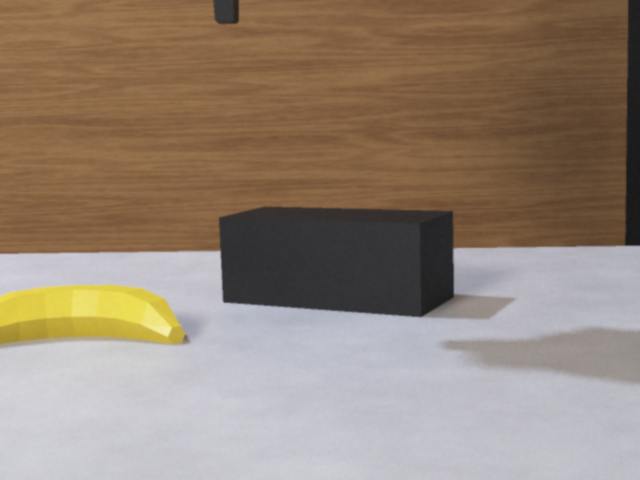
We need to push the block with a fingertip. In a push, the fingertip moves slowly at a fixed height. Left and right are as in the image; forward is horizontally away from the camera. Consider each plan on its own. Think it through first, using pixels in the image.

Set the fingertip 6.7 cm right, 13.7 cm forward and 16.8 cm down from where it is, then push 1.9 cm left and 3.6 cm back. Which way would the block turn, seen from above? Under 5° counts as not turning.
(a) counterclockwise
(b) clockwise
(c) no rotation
Center of mass: [336, 257]
Path: [351, 277] to [325, 288]
Looking along the push, its line passes 1.4 cm right of the center of mass.
Pushing on the right turns it counterclockwise.
Answer: a

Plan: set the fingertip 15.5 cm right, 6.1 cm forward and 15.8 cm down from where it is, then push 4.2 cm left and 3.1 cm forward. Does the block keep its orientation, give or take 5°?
Center of mass: [336, 257]
Path: [495, 280] to [423, 273]
Looking along the push, its line passes 4.0 cm right of the center of mass.
Pushing on the right turns it counterclockwise.
Answer: No

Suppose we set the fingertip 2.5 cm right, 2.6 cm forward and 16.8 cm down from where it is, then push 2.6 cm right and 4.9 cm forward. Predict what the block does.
Center of mass: [336, 257]
Path: [287, 314] to [330, 296]
The line of the push goes through the center of mass.
That leaves almost no lever to turn it.
Answer: It slides along with almost no turn.
